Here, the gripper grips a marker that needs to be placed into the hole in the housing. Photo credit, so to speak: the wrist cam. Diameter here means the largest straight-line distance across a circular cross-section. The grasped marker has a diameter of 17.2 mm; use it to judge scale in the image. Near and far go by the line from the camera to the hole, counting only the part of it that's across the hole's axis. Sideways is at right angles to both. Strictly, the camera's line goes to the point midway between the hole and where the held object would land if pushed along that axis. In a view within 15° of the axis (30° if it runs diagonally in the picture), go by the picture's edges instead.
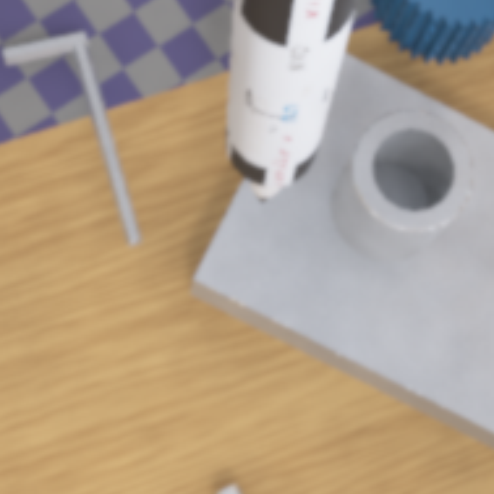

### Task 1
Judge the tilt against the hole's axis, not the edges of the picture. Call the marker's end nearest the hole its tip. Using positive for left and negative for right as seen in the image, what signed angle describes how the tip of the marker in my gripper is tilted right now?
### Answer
-4°
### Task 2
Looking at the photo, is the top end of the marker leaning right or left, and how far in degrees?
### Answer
Left, 4°
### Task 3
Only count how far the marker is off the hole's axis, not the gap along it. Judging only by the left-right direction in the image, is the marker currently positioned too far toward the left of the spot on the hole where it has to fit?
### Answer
Yes
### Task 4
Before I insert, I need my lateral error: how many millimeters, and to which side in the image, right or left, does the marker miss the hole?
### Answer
26.3 mm, left
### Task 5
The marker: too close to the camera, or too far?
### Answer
Too close
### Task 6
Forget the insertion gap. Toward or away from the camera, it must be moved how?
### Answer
Away from the camera
